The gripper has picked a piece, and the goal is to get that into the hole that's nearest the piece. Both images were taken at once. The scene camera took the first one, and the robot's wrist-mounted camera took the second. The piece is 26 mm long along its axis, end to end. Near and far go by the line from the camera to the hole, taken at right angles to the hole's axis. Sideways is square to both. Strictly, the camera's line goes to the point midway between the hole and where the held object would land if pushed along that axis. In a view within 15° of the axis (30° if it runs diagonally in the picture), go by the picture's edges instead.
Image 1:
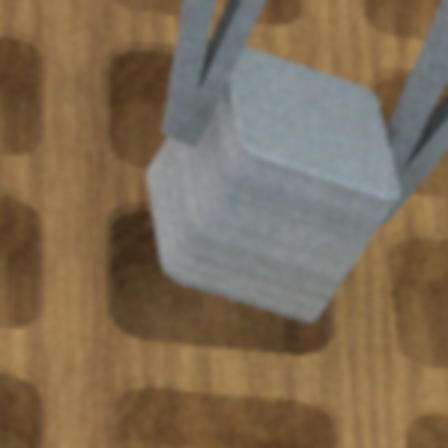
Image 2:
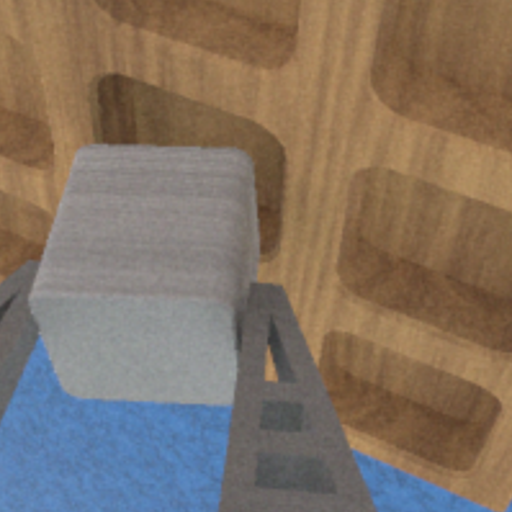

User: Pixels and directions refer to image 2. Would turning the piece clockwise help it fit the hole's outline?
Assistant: Yes.

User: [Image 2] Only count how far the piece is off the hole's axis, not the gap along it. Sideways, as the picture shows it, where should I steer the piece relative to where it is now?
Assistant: Further left

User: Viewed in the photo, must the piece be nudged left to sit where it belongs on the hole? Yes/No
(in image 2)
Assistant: Yes

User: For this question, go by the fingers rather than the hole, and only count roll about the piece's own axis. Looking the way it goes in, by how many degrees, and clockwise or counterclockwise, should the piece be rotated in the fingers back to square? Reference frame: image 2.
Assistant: It should be rotated 6° clockwise back to square.

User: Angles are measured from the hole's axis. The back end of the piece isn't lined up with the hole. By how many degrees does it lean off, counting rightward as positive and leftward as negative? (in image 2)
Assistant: +18°

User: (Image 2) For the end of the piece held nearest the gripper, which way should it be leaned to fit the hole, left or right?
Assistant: left
